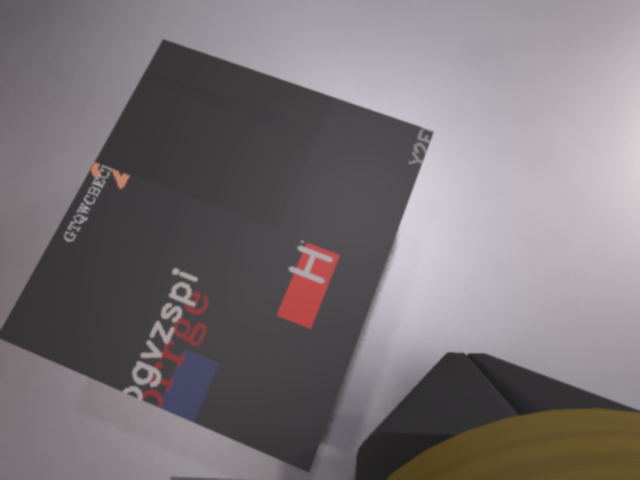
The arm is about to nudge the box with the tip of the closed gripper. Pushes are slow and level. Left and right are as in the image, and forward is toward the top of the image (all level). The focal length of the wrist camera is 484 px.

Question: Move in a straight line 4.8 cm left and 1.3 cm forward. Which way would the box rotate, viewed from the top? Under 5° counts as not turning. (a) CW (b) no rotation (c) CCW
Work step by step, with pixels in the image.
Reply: The push goes from [463, 371] to [277, 320].
In the image, it goes mostly left.
The center of mass is at [244, 254]. Projected to the push's height, it's at [247, 259].
The push's line passes below the center of mass.
Pushing left, below the center of mass, turns it clockwise.
Answer: a
